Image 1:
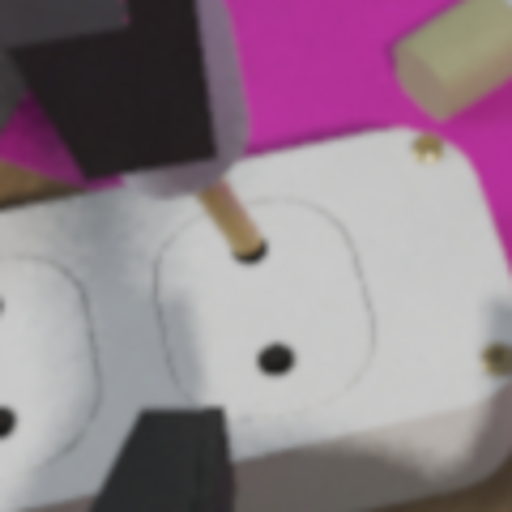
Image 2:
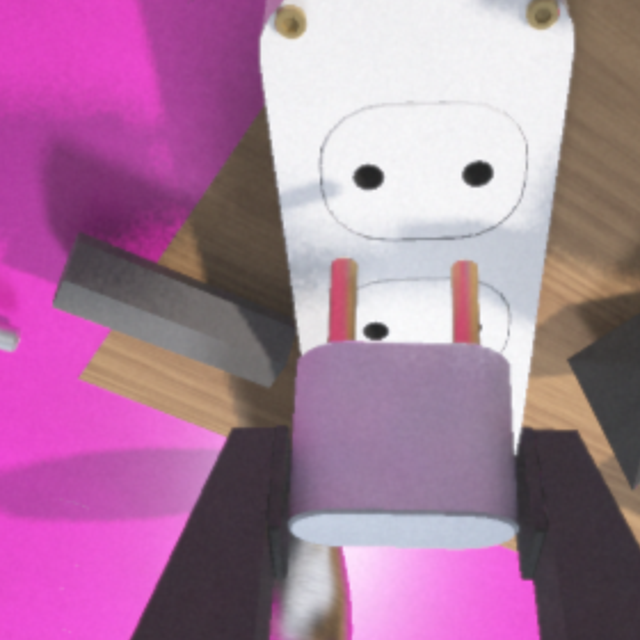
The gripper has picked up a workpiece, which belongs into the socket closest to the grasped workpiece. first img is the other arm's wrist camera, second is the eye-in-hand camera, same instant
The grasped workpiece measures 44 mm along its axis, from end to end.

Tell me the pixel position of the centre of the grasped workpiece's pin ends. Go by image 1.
(236, 182)
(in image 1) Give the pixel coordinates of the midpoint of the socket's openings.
(263, 303)
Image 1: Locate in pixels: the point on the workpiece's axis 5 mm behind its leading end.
(221, 159)
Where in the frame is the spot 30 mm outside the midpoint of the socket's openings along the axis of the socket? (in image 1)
(234, 168)
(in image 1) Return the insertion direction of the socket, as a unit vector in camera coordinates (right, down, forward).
[0.04, 0.50, 0.87]
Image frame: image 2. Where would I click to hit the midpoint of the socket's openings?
(423, 175)
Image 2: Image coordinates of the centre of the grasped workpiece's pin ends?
(404, 264)
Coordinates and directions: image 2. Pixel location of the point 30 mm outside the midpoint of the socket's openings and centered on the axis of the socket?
(429, 295)
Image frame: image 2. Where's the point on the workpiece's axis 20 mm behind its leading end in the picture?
(403, 376)
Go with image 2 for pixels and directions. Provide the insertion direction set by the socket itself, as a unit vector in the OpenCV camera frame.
[0.01, -0.77, 0.63]
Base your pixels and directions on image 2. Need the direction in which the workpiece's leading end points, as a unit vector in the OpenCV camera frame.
[0.02, -0.90, 0.43]
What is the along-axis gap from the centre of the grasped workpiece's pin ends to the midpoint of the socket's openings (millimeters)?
22.6 mm
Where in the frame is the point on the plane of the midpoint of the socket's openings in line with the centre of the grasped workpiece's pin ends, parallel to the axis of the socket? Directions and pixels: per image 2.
(401, 176)
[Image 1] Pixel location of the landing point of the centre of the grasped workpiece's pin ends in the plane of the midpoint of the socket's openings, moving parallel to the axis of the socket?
(257, 282)
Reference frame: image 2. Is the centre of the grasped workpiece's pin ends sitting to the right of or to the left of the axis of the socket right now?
Left
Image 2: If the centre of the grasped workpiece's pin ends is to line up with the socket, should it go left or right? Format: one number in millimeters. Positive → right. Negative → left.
+3.7
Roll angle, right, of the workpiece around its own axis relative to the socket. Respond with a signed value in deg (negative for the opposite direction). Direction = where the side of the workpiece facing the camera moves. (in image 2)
+3
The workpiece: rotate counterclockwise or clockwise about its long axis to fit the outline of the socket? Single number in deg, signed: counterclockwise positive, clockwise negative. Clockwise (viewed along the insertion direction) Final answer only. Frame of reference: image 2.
+3
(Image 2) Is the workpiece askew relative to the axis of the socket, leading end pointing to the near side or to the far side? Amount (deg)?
Near side, 14°
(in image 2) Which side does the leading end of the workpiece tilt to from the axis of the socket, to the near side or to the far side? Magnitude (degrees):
Near side, 14°
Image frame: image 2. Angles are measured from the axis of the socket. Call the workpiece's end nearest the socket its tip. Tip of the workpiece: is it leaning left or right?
Right.
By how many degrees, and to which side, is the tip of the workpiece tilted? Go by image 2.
2° to the right
